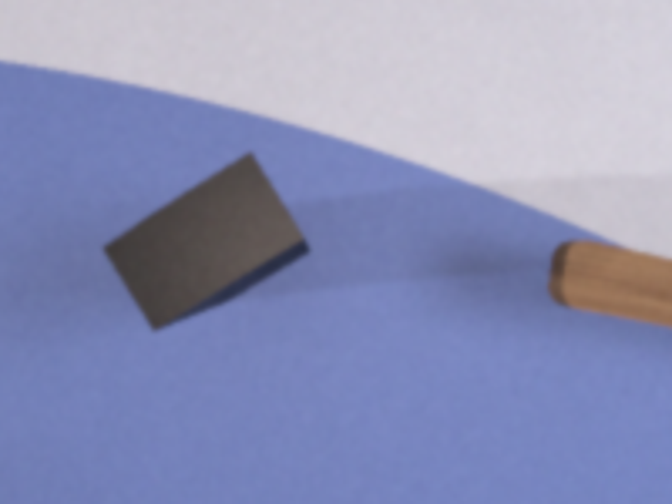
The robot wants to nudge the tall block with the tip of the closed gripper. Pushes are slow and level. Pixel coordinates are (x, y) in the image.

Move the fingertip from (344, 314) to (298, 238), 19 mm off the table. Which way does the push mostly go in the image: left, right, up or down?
up

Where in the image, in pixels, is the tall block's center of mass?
(235, 249)

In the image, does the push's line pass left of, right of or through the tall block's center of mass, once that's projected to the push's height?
Right of it

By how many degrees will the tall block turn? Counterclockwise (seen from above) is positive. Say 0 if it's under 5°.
20
